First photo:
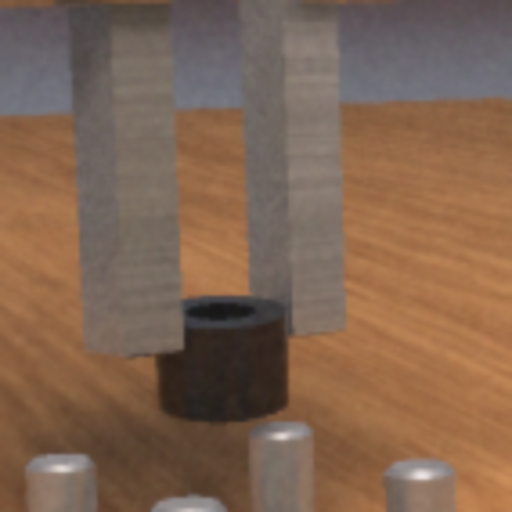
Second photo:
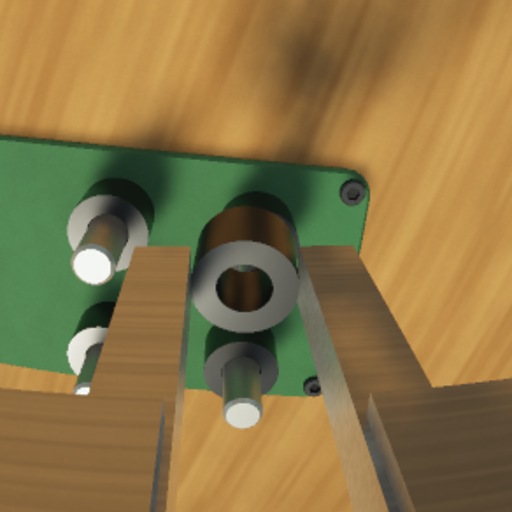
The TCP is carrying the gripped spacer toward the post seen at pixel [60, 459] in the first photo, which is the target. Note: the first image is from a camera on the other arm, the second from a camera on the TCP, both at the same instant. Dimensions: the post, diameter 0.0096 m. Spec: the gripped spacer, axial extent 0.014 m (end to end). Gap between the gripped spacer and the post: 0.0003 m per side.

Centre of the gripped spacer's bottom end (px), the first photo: (223, 404)
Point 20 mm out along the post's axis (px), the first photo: (53, 316)
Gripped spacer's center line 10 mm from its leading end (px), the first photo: (221, 339)
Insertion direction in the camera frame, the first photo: [0.02, 0.98, 0.18]
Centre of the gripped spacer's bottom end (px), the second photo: (246, 250)
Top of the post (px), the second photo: (92, 266)
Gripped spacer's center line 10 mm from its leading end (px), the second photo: (245, 276)
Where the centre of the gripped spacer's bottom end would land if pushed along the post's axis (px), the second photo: (245, 244)
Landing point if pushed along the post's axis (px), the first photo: (224, 422)

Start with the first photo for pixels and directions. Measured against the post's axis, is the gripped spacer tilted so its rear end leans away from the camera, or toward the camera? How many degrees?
6° toward

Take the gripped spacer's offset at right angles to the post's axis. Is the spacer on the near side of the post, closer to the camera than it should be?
No

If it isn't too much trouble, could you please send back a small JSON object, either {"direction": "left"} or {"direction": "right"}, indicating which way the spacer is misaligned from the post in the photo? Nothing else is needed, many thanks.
{"direction": "right"}

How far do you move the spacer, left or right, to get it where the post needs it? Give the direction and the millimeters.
23.5 mm left

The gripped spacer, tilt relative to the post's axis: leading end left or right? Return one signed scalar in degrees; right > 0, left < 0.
0

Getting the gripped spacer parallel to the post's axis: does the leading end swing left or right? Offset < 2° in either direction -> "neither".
neither

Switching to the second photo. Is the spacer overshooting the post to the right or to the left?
right

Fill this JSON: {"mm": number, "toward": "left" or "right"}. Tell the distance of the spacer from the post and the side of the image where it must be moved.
{"mm": 30.0, "toward": "left"}

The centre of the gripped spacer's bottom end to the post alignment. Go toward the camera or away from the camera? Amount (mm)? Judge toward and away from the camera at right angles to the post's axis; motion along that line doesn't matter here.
12.2 mm away

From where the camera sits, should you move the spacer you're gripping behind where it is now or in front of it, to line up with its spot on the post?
Behind
